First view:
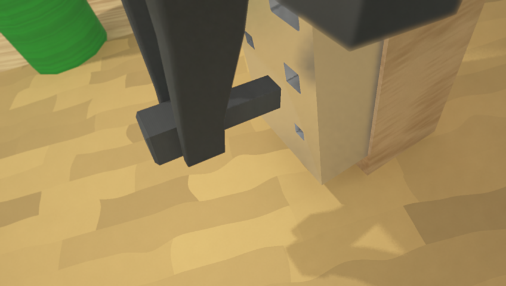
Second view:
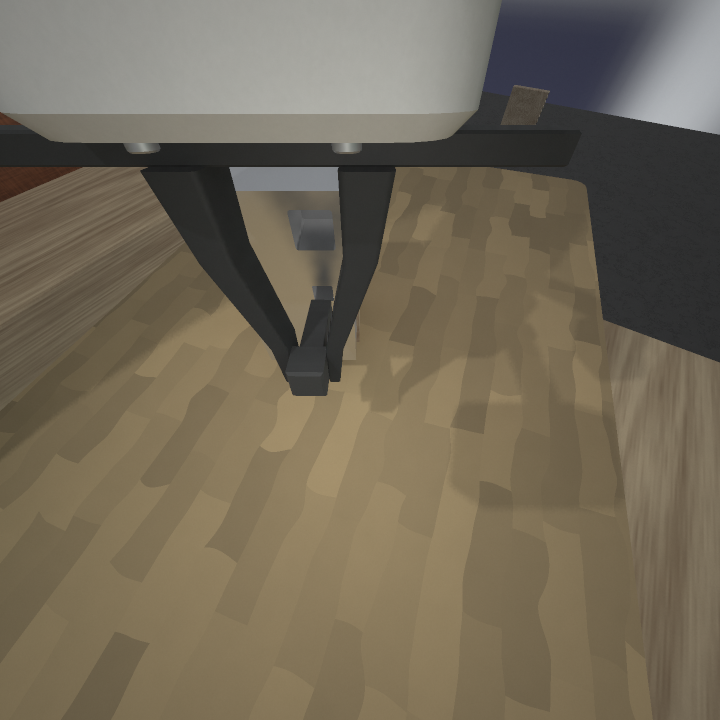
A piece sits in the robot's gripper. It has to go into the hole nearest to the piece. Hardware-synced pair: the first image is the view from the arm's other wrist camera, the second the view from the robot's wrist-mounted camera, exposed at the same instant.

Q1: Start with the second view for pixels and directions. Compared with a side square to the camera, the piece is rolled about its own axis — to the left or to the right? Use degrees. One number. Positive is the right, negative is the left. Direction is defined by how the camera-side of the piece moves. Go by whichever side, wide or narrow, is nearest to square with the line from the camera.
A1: -16
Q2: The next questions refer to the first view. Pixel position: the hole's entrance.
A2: (292, 78)
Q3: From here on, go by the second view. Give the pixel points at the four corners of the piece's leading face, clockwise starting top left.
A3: (310, 299), (331, 299), (332, 316), (313, 316)
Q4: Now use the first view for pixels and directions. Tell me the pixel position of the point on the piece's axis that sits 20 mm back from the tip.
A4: (222, 110)
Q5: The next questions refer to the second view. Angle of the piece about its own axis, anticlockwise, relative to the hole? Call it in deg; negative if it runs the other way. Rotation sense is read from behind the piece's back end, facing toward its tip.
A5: 0
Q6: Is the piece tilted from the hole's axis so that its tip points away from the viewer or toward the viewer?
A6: away
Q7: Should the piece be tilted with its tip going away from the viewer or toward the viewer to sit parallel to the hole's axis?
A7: toward
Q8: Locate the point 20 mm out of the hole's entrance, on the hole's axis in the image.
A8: (319, 326)
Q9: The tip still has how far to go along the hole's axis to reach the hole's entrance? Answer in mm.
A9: 7.9 mm
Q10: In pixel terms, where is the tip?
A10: (322, 308)
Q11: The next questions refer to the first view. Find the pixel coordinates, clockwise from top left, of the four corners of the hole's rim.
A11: (283, 61), (298, 75), (300, 94), (286, 81)
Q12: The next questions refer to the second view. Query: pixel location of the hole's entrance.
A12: (323, 293)
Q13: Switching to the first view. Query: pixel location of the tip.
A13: (273, 91)
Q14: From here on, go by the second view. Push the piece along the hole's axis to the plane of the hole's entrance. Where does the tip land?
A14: (323, 295)
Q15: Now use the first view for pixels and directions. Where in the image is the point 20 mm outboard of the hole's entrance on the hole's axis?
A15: (244, 105)
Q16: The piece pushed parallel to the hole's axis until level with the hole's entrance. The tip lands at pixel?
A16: (292, 81)
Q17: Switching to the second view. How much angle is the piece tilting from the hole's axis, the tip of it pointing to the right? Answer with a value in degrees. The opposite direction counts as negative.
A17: 3
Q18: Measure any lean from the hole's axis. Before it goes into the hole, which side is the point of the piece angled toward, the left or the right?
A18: It's angled toward the right.
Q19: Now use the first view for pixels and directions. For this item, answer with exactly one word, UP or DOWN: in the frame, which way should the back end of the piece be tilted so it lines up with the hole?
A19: DOWN
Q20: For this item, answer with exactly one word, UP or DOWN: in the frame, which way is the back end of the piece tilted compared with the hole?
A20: UP
